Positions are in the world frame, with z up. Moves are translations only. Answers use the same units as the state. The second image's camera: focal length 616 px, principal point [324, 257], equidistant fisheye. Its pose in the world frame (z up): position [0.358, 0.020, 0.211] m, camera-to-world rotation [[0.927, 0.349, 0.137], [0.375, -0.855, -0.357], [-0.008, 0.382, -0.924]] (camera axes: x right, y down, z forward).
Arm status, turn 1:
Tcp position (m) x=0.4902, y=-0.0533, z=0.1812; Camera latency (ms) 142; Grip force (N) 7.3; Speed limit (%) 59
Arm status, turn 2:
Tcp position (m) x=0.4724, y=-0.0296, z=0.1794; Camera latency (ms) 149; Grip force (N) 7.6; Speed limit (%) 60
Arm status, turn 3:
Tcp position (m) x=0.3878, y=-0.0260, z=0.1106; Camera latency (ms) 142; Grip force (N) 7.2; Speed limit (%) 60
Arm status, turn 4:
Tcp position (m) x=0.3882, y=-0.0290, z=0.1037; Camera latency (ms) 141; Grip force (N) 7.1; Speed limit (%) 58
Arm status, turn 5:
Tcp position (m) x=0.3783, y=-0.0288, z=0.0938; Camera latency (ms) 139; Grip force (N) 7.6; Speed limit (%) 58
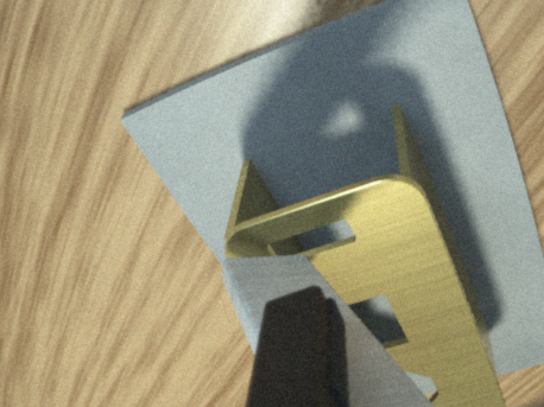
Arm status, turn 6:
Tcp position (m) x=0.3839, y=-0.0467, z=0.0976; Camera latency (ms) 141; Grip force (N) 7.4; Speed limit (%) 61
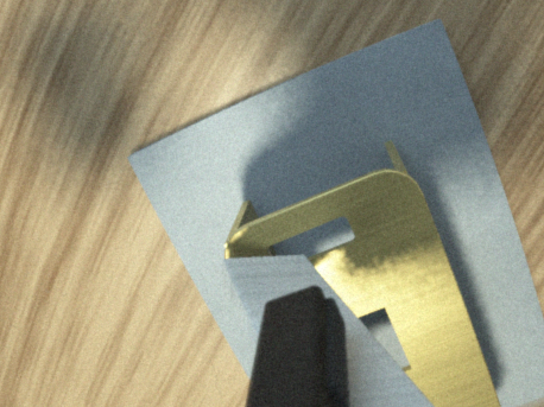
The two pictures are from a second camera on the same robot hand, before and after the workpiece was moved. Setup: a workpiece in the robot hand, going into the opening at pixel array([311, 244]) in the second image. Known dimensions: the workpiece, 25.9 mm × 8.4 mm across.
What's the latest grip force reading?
7.4 N

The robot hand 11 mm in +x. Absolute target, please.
x=0.3949, y=-0.0467, z=0.0976

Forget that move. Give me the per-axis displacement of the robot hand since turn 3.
x=-0.0039, y=-0.0207, z=-0.0130
